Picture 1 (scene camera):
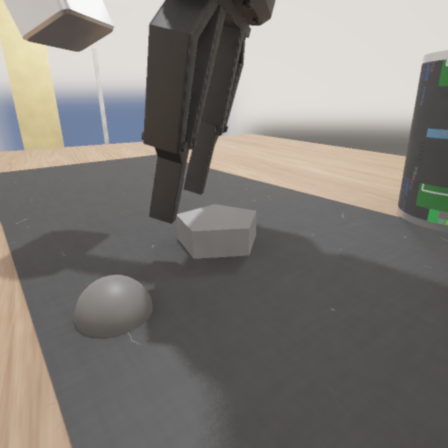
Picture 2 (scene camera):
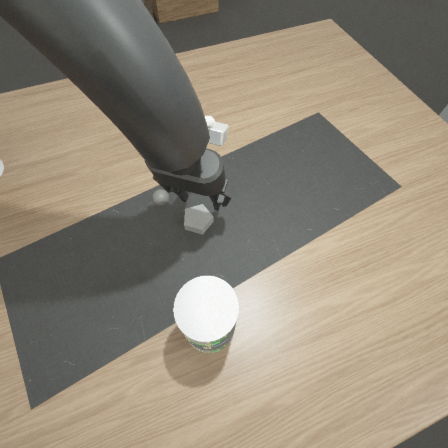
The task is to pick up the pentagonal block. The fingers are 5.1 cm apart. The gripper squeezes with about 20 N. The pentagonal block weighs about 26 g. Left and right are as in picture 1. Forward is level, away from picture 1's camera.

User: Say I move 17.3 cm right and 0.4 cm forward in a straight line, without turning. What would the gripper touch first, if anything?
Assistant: The can
